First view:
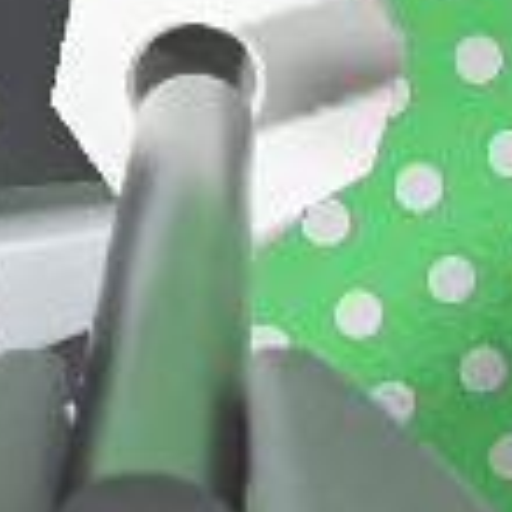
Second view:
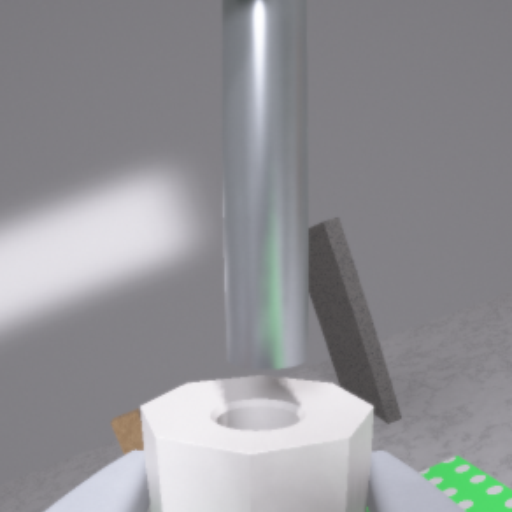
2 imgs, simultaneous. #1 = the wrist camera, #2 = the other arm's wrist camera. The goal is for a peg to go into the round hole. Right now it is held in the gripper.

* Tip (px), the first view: (195, 130)
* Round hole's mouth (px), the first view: (195, 84)
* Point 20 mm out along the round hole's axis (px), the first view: (194, 133)
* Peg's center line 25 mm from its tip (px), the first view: (186, 202)
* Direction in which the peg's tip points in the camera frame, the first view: [0.02, -0.42, 0.91]
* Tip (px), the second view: (267, 357)
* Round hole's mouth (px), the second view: (257, 413)
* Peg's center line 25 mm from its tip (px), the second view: (266, 243)
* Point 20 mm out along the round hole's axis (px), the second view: (256, 326)
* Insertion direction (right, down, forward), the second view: [0.00, 0.96, 0.28]
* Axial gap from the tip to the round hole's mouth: 13 mm
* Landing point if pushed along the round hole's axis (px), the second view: (267, 414)
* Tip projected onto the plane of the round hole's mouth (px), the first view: (195, 98)
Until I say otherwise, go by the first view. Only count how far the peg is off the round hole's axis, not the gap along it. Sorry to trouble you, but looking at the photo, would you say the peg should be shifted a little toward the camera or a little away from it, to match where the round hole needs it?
toward
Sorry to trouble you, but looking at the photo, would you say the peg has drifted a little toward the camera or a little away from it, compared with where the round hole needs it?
away
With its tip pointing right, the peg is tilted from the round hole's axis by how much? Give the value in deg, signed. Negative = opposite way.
2
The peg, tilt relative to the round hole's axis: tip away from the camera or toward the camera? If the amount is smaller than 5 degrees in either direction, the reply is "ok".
ok
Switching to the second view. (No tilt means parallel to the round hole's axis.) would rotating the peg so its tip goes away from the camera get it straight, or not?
no
